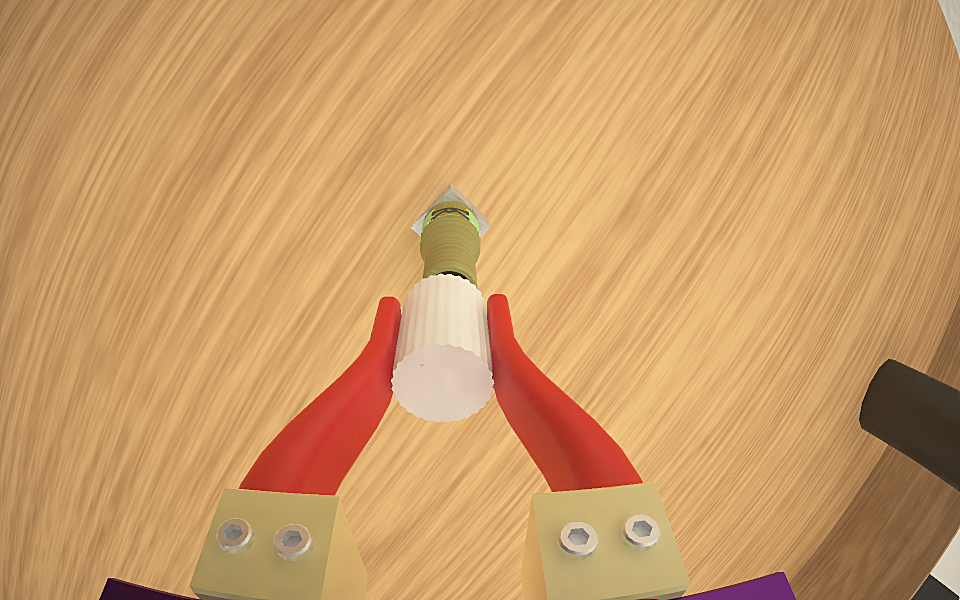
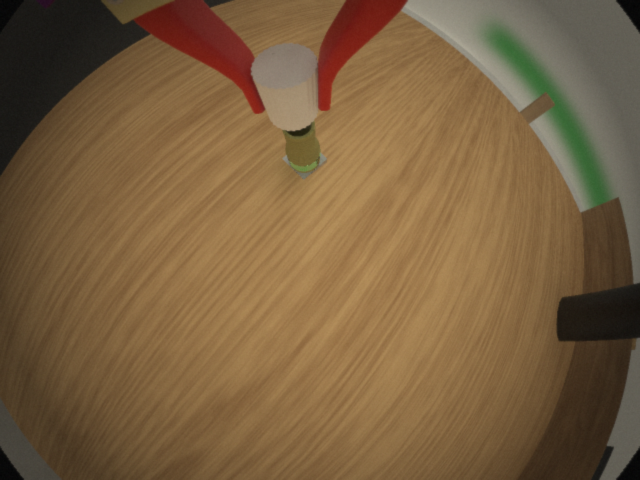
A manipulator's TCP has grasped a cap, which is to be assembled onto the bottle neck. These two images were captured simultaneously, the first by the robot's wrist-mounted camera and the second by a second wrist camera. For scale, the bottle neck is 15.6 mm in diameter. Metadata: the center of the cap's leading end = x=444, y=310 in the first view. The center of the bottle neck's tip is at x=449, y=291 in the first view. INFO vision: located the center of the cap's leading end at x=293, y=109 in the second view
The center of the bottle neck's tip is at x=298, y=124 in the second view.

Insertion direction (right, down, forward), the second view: [0.00, 0.00, 1.00]
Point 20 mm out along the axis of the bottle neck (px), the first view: x=448, y=332
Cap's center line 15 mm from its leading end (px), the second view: x=288, y=89
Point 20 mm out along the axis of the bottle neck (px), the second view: x=293, y=101
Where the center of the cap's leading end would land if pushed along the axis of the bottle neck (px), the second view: x=295, y=122

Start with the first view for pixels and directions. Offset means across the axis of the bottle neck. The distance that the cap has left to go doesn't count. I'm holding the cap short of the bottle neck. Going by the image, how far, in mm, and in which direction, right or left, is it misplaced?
1.2 mm, left

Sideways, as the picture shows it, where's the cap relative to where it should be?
Too far left

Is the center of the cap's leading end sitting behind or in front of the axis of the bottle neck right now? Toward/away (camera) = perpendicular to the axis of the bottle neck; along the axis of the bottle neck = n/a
In front

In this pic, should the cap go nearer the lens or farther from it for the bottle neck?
Farther
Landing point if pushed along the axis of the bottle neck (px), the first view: x=445, y=287
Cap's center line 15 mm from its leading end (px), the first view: x=443, y=345
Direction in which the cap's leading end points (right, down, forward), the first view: [-0.04, -0.51, 0.86]

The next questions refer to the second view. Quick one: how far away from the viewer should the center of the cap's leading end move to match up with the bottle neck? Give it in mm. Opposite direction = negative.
-1.4

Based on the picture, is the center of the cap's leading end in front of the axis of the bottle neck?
No
